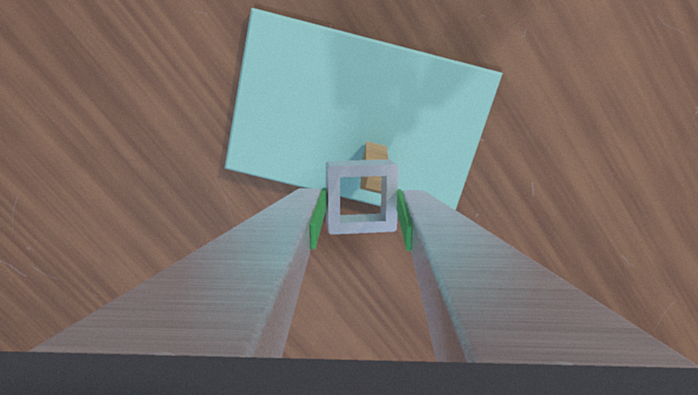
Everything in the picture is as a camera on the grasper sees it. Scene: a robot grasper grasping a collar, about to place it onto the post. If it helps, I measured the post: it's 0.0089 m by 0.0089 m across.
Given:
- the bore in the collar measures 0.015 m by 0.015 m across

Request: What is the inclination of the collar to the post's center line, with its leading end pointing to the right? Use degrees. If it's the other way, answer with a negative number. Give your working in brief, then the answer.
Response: Leading end at (359, 193)
10 mm back along its center line: (364, 200)
If it were straight, that would be at (358, 203)
The difference has a component of 5.6 px to the right
At about 3.17 px/mm, that's 5.6 / 3.17 = 1.8 mm
Its tail end leans asin(1.8 / 10) = 10° that way, so its leading end points to the left
Answer: -10
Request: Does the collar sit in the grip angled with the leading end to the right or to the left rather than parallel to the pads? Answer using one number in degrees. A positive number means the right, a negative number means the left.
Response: -10
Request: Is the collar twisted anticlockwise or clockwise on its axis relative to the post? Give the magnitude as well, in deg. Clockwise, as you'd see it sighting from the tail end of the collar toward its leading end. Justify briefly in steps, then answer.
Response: Across its leading end, its midline runs from (325, 194) to (391, 191)
Matched to the post, that would run from (326, 186) to (390, 199)
So it's rolled about 13° anticlockwise
Answer: anticlockwise, 13°
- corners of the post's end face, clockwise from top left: (369, 172), (385, 176), (381, 191), (365, 187)
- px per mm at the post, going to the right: 2.8
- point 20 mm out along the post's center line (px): (376, 201)
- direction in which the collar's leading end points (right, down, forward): [-0.14, -0.26, 0.96]
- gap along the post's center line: 10.6 mm
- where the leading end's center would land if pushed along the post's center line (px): (359, 183)
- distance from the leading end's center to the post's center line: 5.6 mm
